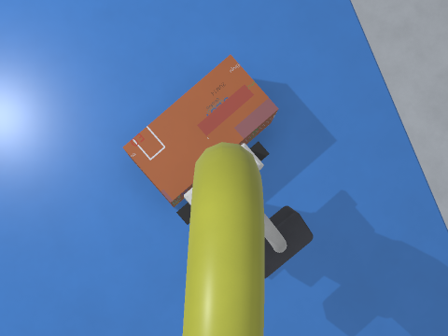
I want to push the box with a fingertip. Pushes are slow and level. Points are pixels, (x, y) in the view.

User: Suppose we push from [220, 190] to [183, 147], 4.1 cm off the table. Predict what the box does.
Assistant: It slides, and turns clockwise by about 15° (seen from above).
